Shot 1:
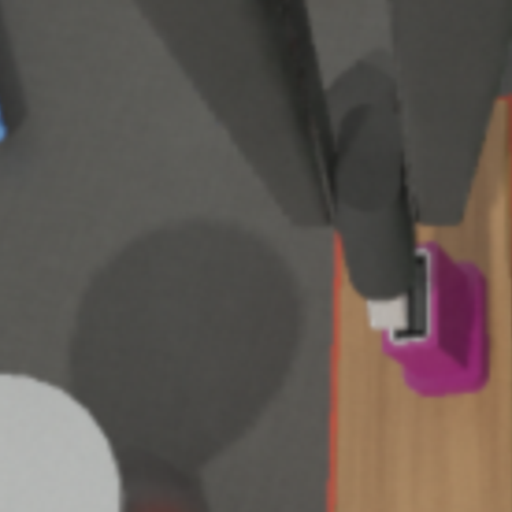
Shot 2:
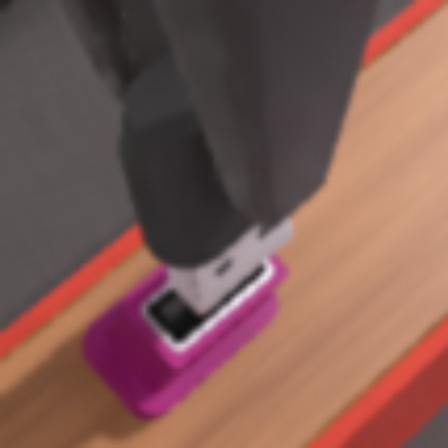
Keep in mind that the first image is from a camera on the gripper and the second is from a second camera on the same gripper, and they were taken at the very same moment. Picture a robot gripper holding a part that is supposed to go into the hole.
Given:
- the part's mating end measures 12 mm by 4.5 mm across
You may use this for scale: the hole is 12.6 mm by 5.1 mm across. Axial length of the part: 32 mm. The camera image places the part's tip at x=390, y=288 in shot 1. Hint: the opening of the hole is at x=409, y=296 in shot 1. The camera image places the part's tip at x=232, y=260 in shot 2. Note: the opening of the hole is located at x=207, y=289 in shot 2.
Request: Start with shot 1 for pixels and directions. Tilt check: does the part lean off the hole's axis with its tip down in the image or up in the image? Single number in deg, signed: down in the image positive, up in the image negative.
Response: 5

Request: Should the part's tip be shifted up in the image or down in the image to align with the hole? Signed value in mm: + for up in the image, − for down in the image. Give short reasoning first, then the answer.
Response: Tip at x=390, y=288, hole at x=409, y=296
Gap along the axis ≈ 7.2 mm
Pushed straight in, it lands at x=410, y=305
Its miss has a component of 9.2 px down in the image
Scale that way ≈ 6.71 px/mm
Offset = 9.2 / 6.71 = 1.4 mm
Answer: 1.4

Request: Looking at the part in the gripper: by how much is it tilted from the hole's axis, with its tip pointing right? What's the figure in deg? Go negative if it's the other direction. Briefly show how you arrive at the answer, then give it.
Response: Tip at x=390, y=288
30 mm back along its center line: x=371, y=166
If it were straight, that would be at x=286, y=196
The difference has a component of 78.4 px right
At about 8.42 px/mm, that's 78.4 / 8.42 = 9.3 mm
Its back end leans asin(9.3 / 30) = 18° that way, so its tip points left
Answer: -18

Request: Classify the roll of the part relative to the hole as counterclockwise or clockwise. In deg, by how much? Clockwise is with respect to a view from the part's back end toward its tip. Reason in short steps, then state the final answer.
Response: Across its tip, its midline runs from x=373, y=288 to x=407, y=288
Matched to the hole, that would run from x=373, y=288 to x=407, y=288
So it's rolled about 0°
Answer: 0°
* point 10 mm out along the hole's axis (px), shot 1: x=382, y=271
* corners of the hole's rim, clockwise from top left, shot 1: x=393, y=257, x=426, y=252, x=427, y=337, x=392, y=341
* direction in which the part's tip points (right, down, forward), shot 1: [0.01, 0.42, 0.91]
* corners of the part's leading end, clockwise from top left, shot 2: x=169, y=286, x=262, y=206, x=294, y=235, x=202, y=316
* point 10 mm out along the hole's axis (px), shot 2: x=228, y=262
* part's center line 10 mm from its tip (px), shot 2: x=224, y=211
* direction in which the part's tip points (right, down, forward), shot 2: [0.01, 0.42, 0.91]
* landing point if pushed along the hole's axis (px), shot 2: x=217, y=280
